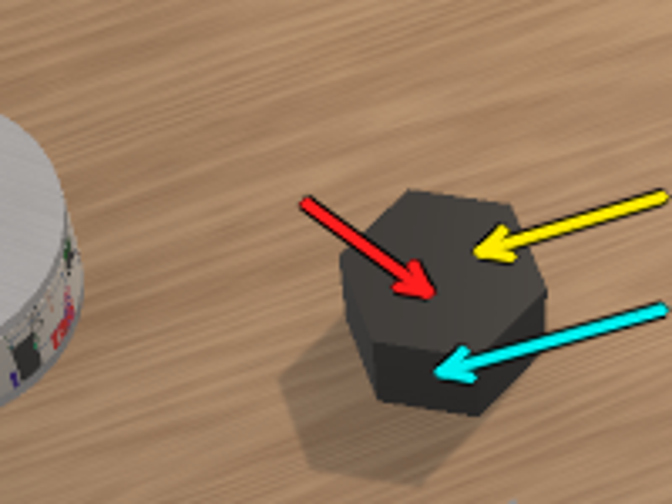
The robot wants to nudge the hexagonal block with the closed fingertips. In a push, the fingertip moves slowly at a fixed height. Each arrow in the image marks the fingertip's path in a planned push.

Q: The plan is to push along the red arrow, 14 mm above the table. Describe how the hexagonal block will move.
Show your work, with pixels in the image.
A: The push goes from [306, 203] to [427, 291].
In the image, it goes mostly right.
The center of mass is at [443, 303].
The push's line passes through the center of mass.
Pushing right, through the center of mass, slides it with almost no turn.
Answer: It slides along with almost no turn.
